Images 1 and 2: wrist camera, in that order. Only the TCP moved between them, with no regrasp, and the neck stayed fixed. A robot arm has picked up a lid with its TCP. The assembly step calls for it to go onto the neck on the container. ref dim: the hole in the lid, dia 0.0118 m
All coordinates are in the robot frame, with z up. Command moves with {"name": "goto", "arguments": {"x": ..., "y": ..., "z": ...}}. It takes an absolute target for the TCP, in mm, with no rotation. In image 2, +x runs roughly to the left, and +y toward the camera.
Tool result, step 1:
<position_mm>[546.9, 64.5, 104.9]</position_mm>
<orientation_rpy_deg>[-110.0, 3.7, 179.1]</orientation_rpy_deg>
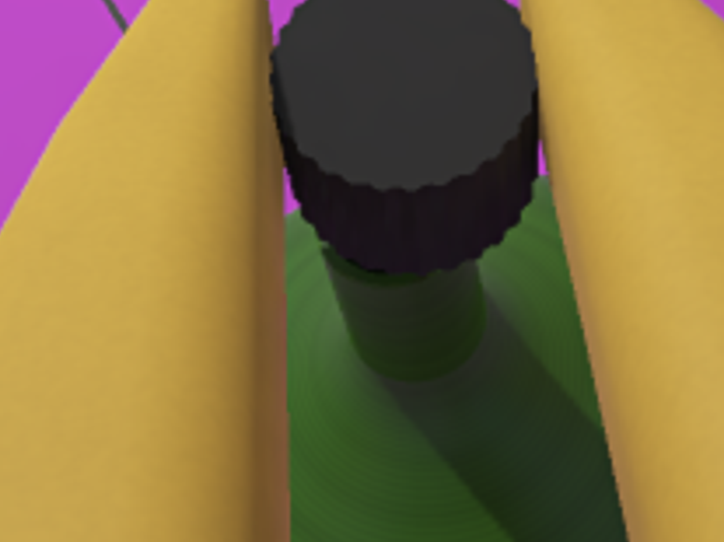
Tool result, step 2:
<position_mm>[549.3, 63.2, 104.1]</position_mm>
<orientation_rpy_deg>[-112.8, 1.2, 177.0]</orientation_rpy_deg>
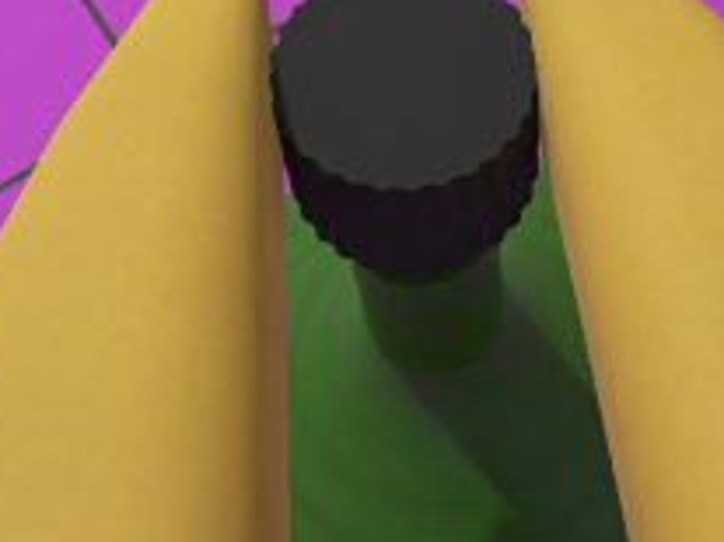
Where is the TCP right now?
[549.3, 63.2, 104.1]
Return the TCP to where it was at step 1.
{"name": "goto", "arguments": {"x": 546.9, "y": 64.5, "z": 104.9}}
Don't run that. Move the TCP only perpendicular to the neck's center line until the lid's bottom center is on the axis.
{"name": "goto", "arguments": {"x": 549.5, "y": 63.2, "z": 104.1}}
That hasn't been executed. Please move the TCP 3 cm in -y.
{"name": "goto", "arguments": {"x": 549.3, "y": 33.2, "z": 104.1}}
